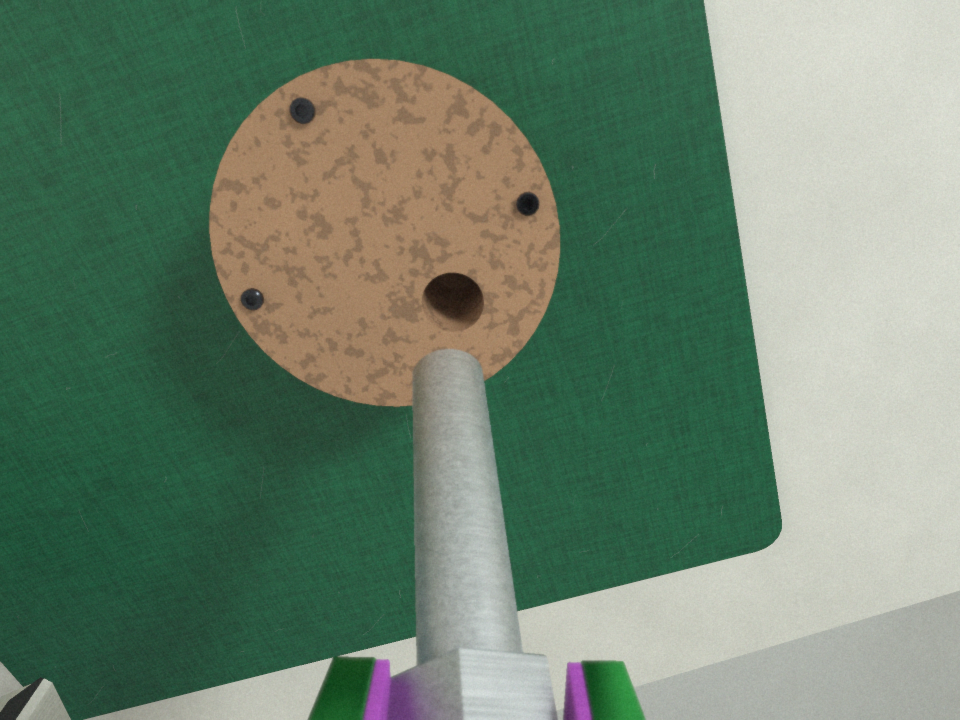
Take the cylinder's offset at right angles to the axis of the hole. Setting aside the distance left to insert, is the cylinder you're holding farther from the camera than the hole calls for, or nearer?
Farther
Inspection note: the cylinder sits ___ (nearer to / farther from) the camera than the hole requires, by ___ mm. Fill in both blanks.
Farther from, 10.0 mm
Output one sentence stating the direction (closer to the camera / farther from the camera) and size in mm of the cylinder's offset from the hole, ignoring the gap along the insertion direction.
The cylinder is 10.0 mm farther from the camera.
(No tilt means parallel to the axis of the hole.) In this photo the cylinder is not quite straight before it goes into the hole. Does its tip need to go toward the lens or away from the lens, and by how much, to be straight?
Away from the lens, 17°
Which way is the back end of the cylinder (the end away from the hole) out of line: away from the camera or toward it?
Away from the camera
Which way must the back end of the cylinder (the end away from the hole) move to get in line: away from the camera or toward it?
Toward it
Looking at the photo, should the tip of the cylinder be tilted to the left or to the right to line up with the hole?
To the right.
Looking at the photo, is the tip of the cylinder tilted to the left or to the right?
To the left.
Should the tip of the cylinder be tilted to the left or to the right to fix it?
The tip should be tilted to the right.
